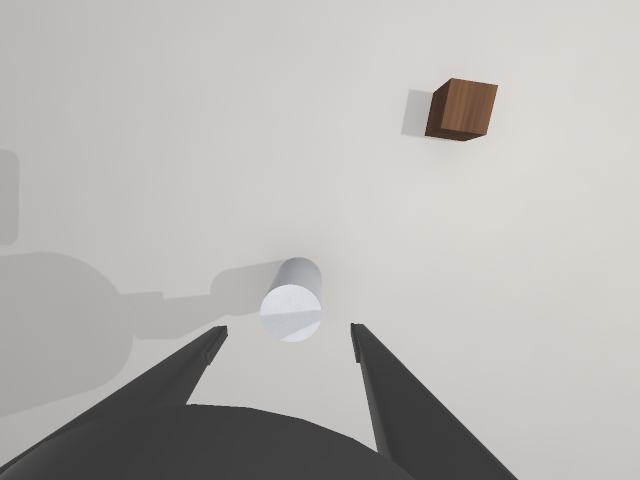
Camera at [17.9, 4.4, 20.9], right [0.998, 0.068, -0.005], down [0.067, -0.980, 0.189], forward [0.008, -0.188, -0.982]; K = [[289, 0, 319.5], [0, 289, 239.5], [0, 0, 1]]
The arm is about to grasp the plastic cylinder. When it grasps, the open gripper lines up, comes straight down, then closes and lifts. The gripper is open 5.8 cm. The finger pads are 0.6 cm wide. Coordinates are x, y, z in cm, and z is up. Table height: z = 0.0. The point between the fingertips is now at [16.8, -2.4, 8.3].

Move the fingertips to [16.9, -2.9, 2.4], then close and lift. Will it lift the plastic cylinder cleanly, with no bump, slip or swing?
Yes

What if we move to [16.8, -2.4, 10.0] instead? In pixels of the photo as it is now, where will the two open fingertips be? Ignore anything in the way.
[214, 350] and [354, 348]

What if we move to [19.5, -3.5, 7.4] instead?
[285, 343] and [398, 342]

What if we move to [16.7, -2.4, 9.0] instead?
[220, 338] and [350, 336]

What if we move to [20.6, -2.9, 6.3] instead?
[308, 323] and [415, 322]
